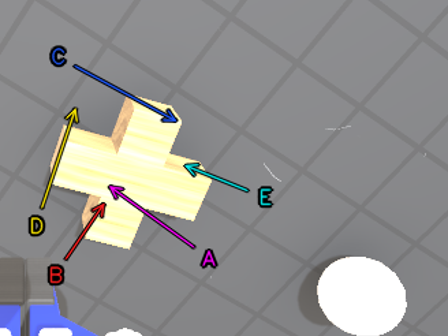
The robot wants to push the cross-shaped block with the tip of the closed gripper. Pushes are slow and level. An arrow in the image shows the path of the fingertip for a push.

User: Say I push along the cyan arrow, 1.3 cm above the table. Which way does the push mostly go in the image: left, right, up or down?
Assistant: left

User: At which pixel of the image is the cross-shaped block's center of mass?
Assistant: [128, 172]

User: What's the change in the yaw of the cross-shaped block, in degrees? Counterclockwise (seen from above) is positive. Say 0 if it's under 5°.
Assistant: 12
